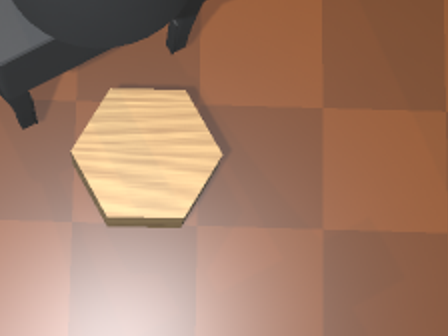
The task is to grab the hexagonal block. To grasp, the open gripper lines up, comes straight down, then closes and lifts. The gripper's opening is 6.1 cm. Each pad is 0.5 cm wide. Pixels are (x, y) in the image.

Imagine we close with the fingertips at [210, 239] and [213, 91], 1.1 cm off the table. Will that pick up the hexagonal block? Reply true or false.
false
